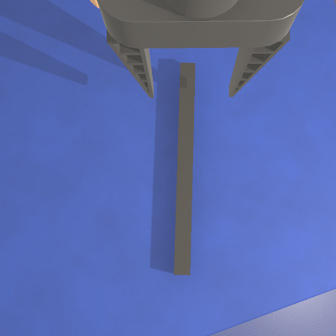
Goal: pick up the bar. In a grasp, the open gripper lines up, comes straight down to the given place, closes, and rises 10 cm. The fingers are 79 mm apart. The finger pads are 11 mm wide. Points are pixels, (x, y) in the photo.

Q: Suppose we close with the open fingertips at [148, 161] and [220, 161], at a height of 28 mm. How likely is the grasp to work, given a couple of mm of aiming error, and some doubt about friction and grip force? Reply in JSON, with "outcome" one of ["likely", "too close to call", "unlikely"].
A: {"outcome": "unlikely"}
